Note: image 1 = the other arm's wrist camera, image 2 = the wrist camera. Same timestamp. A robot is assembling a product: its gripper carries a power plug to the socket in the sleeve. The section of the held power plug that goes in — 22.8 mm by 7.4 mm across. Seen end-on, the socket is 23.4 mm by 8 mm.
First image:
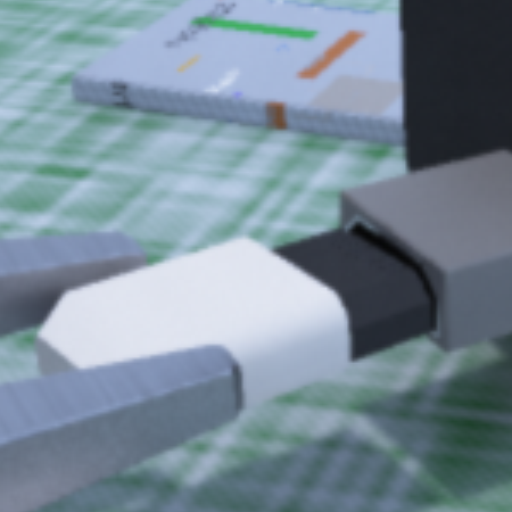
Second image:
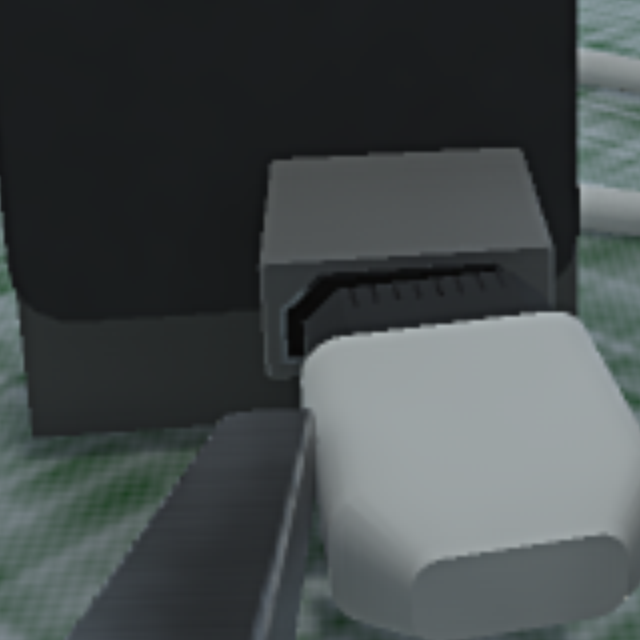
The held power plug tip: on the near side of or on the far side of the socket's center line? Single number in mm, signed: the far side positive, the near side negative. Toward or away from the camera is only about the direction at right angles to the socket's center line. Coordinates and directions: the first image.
-1.6
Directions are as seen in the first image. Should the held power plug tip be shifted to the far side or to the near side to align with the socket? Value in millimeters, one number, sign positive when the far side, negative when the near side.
1.6
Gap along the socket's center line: 2.4 mm
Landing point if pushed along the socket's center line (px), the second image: (424, 303)
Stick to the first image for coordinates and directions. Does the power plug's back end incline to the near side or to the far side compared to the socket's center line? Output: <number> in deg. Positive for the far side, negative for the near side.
-5
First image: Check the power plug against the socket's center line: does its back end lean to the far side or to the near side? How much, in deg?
5° to the near side
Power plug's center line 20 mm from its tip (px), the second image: (463, 422)
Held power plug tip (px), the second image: (425, 314)
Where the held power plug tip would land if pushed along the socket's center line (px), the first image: (395, 268)
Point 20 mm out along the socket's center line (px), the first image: (247, 310)
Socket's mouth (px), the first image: (390, 270)
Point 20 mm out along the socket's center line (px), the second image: (420, 420)
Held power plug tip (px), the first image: (379, 273)
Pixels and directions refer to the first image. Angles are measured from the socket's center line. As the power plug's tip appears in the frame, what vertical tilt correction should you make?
Tip tilted down
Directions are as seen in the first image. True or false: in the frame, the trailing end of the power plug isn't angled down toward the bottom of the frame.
False
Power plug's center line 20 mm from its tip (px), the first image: (242, 320)
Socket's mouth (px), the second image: (409, 311)
